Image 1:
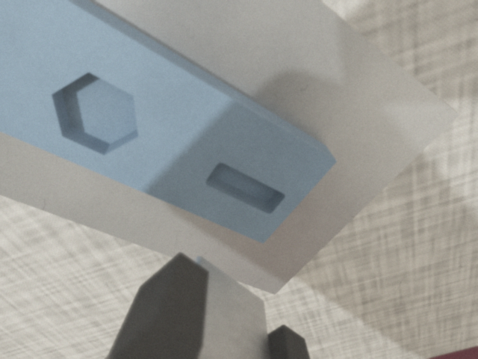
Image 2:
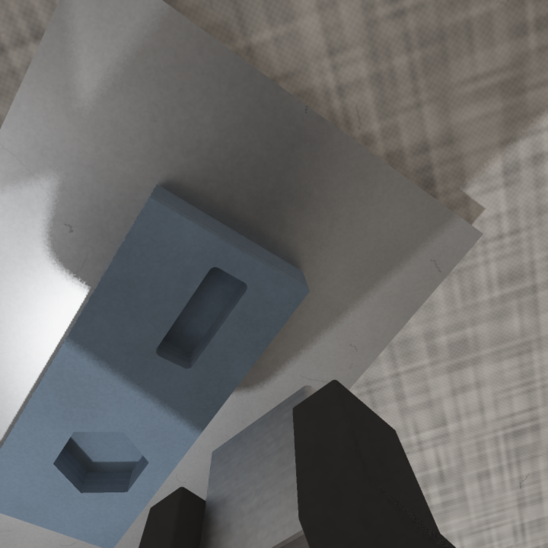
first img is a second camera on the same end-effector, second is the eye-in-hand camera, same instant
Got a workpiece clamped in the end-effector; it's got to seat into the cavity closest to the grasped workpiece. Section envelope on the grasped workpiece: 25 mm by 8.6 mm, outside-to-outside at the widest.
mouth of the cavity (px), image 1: [246, 189]
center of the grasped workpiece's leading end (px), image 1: [223, 286]
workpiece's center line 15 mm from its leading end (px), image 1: [221, 335]
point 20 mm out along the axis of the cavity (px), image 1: [255, 232]
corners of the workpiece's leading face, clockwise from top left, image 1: [178, 271], [199, 253], [265, 301], [244, 315]
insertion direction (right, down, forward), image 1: [-0.09, -0.55, 0.83]
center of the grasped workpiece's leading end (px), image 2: [272, 430]
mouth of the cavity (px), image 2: [200, 320]
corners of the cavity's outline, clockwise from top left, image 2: [213, 264], [249, 285], [189, 370], [153, 353]
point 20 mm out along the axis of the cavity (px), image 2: [195, 374]
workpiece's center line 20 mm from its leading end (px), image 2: [273, 533]
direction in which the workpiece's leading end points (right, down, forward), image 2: [0.00, -0.48, 0.87]
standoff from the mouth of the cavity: 25 mm
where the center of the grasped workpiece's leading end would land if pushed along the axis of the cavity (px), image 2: [263, 353]
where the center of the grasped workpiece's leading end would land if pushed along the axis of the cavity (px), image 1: [218, 225]

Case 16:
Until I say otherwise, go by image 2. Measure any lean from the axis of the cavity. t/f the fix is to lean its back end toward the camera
true

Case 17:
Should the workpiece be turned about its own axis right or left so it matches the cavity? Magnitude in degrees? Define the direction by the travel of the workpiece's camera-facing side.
left, 12 degrees

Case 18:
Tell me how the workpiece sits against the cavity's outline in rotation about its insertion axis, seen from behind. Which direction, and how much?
Clockwise, 12 degrees

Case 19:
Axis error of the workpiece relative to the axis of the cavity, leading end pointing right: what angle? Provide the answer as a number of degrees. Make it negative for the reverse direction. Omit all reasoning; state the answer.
5

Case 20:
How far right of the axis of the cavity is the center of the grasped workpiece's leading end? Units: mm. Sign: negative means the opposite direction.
14

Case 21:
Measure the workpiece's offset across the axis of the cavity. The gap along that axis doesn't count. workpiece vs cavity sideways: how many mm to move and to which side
14 mm, left

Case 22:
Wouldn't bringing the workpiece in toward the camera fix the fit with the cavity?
Yes

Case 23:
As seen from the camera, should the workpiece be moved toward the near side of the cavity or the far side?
near

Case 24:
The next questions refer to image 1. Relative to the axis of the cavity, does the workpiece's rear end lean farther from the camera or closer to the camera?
closer

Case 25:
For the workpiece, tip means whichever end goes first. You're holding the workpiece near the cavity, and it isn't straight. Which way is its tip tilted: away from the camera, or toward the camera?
away

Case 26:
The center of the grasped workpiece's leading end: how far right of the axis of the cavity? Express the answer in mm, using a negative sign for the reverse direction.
-11
